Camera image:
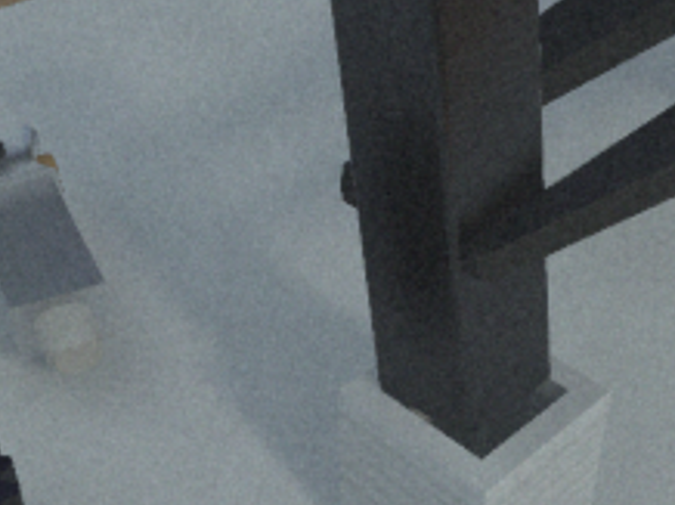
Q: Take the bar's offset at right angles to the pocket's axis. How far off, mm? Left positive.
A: 2 mm
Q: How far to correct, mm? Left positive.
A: -2 mm
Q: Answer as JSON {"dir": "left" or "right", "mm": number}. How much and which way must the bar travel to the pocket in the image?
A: {"dir": "right", "mm": 2}
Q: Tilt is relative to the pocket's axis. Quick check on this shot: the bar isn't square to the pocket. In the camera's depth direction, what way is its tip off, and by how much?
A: Toward the camera, 5°
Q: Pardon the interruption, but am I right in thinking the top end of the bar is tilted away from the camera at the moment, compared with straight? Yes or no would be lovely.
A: Yes
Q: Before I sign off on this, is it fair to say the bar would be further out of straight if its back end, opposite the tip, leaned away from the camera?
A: Yes
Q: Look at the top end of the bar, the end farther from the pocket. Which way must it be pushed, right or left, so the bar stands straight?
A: Right
